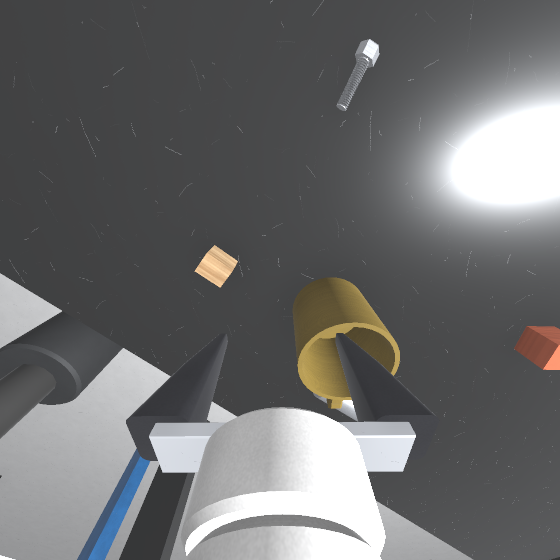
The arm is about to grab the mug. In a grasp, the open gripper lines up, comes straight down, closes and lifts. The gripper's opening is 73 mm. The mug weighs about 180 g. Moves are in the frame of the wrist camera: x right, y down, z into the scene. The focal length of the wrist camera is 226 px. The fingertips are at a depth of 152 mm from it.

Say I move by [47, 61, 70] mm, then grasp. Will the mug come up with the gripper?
Yes

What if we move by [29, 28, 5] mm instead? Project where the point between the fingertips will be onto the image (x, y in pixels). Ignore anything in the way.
[323, 375]

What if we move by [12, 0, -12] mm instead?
[300, 342]

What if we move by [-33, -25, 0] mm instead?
[232, 299]

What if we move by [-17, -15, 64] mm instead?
[263, 304]
